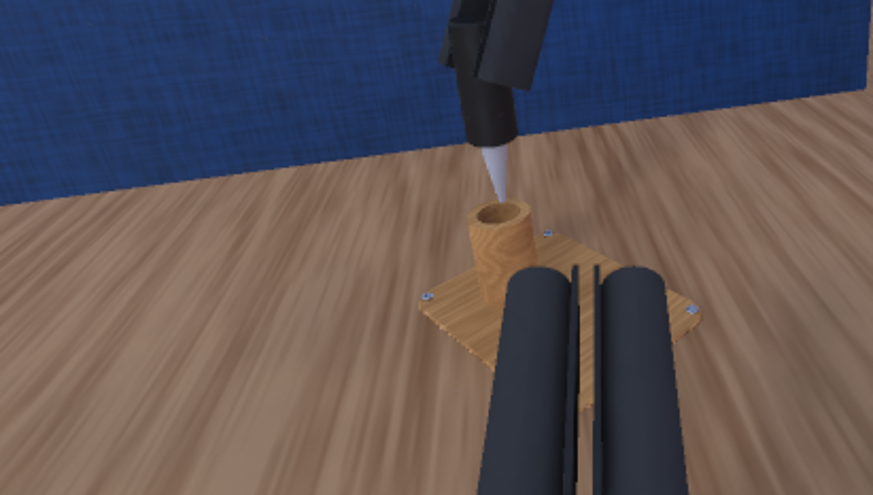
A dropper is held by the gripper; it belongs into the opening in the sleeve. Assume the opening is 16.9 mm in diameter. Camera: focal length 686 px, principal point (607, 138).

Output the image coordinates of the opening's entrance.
(498, 213)
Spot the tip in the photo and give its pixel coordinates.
(502, 201)
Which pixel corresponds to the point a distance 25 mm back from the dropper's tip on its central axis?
(493, 141)
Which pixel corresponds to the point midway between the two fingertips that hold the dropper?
(482, 76)
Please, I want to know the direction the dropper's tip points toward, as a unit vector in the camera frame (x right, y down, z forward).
[0.08, 0.92, 0.38]
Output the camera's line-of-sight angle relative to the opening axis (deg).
62
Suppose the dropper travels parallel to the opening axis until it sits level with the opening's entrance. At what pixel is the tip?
(504, 214)
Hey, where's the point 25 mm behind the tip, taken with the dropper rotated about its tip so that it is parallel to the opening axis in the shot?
(492, 141)
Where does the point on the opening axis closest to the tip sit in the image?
(496, 200)
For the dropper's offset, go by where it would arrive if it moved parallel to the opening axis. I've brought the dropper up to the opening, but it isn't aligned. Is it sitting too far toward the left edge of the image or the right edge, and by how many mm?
The right edge, 2.2 mm
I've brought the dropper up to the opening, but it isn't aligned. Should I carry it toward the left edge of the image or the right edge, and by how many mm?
The left edge, 2.2 mm
